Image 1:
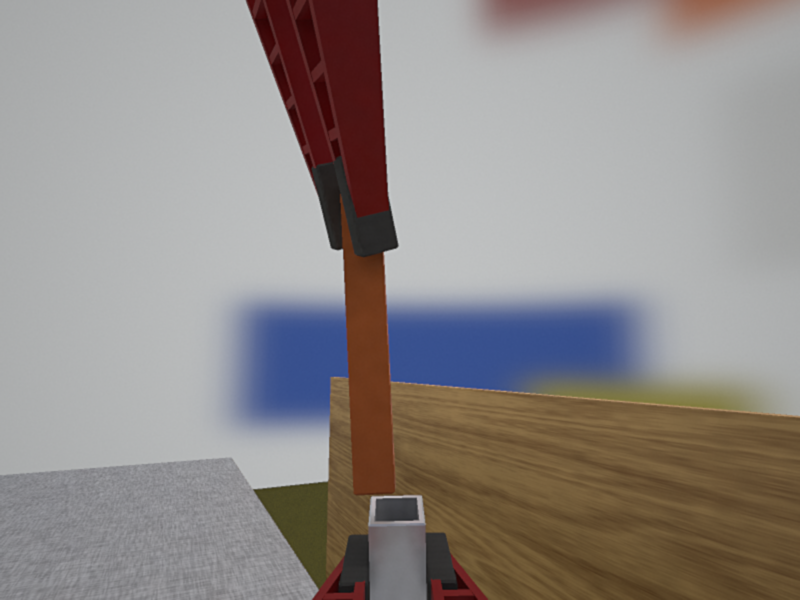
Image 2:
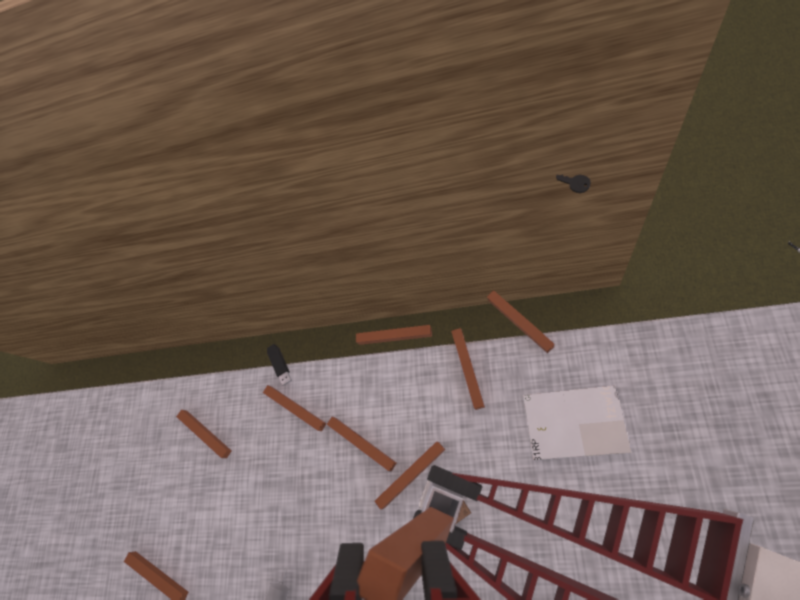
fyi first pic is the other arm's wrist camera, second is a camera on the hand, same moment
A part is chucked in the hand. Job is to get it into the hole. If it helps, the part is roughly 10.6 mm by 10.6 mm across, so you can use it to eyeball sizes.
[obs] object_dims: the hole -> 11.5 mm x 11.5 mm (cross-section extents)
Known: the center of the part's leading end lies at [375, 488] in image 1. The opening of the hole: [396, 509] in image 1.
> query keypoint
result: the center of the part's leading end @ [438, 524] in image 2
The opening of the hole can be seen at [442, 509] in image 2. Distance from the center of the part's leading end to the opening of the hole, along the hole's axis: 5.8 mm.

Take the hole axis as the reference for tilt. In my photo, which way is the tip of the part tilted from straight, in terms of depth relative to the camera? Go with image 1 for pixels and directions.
Toward the camera

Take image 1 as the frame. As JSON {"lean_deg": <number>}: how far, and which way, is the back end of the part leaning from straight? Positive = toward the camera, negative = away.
{"lean_deg": -10}

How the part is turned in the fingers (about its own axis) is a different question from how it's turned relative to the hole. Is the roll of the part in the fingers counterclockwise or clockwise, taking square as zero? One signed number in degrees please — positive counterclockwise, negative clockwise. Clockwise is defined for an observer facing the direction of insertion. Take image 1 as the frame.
-24

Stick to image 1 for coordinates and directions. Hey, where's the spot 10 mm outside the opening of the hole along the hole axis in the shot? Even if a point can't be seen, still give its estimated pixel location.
[395, 473]

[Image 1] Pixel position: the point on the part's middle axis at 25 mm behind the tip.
[371, 393]

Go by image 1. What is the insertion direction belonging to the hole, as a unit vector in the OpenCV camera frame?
[0.02, 0.99, 0.10]

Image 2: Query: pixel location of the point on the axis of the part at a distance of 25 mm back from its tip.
[426, 535]

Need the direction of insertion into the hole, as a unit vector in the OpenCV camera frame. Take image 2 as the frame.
[0.07, 0.26, 0.96]

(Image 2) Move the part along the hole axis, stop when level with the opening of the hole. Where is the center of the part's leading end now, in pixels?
[437, 522]

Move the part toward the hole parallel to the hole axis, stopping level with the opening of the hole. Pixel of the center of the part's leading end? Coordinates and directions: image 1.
[376, 509]

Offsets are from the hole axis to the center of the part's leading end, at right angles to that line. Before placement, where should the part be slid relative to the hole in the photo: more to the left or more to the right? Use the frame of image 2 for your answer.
It should be slid more to the right.

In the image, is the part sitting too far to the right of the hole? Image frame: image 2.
No
